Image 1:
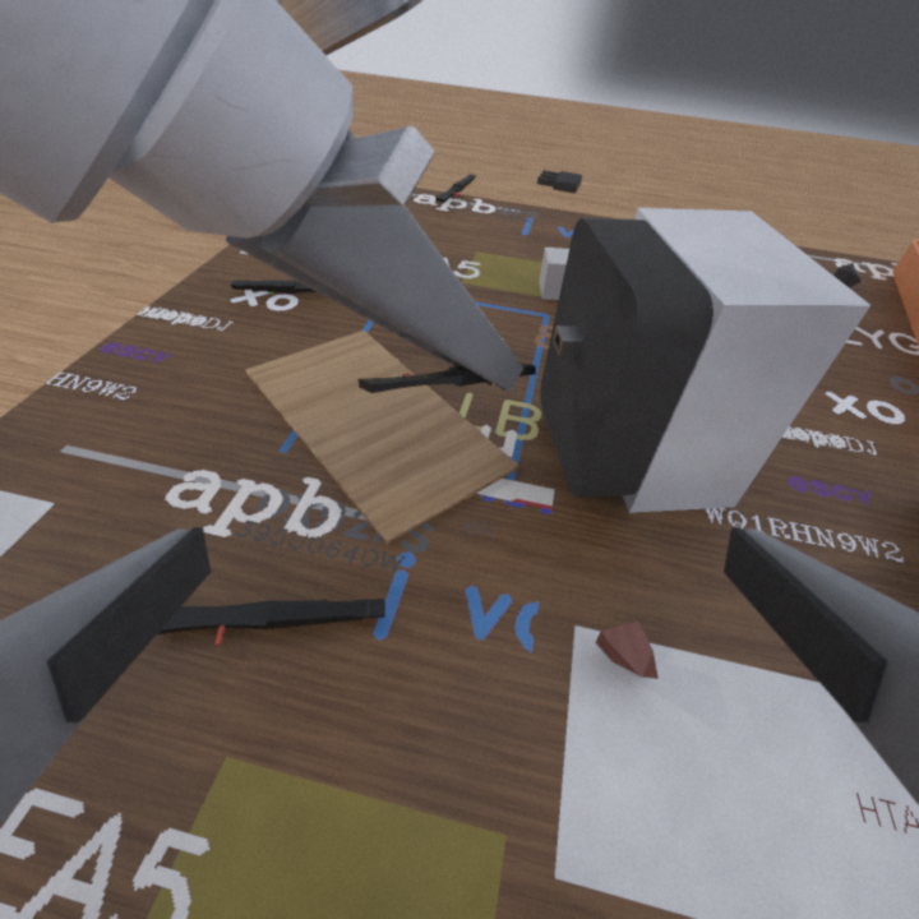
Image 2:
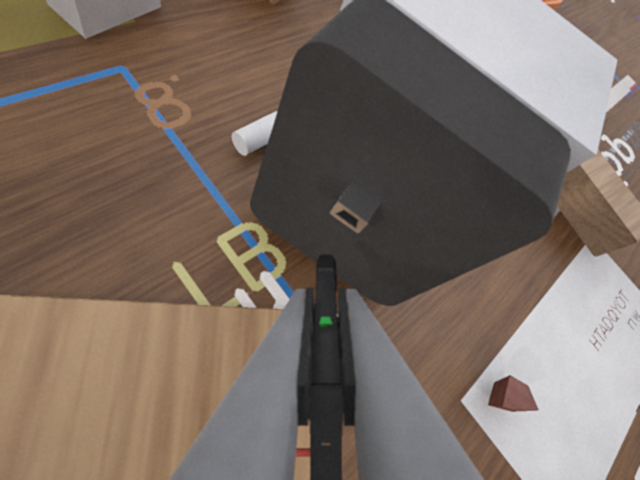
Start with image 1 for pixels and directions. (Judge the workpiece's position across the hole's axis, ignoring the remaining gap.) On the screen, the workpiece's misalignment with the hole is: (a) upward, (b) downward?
(b) downward
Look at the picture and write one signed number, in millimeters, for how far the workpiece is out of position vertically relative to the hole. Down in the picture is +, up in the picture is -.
+10.4 mm
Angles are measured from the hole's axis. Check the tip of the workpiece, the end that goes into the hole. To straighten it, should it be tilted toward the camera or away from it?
Toward the camera
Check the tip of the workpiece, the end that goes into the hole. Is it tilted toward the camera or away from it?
Away from it
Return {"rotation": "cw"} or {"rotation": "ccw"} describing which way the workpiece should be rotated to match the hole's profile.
{"rotation": "cw"}
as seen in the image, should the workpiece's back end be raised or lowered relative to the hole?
it should be raised.
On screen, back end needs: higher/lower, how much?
Higher, 3°
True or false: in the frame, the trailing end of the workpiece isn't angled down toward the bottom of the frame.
False
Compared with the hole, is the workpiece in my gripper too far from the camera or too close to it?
It's too far from the camera.
